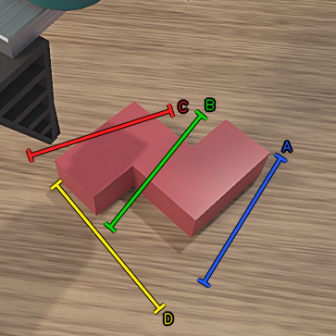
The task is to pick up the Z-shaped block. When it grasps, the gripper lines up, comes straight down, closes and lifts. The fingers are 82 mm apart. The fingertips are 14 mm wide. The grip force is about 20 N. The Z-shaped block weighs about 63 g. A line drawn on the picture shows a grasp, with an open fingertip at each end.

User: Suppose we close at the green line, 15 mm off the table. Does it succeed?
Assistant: Yes.
